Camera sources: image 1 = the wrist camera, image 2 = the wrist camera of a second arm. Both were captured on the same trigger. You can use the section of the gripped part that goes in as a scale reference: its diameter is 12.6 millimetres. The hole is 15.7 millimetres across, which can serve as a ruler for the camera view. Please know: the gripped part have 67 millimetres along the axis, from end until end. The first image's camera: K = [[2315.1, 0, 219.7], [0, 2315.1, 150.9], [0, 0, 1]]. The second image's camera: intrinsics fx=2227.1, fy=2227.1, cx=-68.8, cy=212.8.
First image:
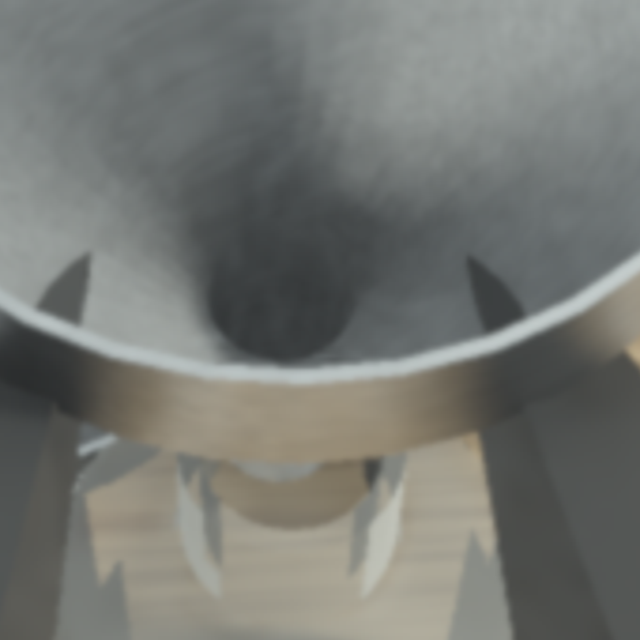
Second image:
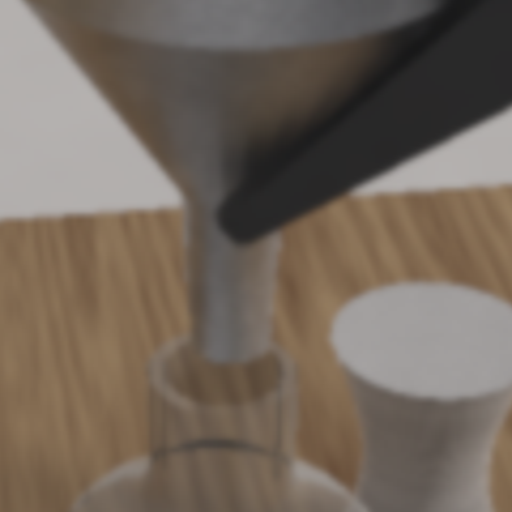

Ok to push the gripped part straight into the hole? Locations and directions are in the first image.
Not yet. Move the gripped part 1.1 mm right. Then push it straight in.
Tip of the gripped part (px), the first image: (278, 423)
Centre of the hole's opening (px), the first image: (291, 442)
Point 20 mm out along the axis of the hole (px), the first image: (295, 334)
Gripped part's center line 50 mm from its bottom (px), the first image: (285, 92)
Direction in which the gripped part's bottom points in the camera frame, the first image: [0.01, 0.52, 0.85]
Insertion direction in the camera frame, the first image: [0.01, 0.52, 0.85]
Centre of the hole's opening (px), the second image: (222, 370)
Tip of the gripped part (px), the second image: (229, 341)
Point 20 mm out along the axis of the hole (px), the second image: (224, 241)
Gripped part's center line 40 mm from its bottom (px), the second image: (234, 66)
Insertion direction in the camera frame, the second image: [0.06, 0.85, 0.52]
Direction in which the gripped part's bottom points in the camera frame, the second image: [0.05, 0.85, 0.52]
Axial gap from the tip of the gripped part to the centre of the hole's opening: 5.5 mm
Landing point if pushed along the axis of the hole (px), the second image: (229, 375)
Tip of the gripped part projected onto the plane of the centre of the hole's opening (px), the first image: (277, 451)
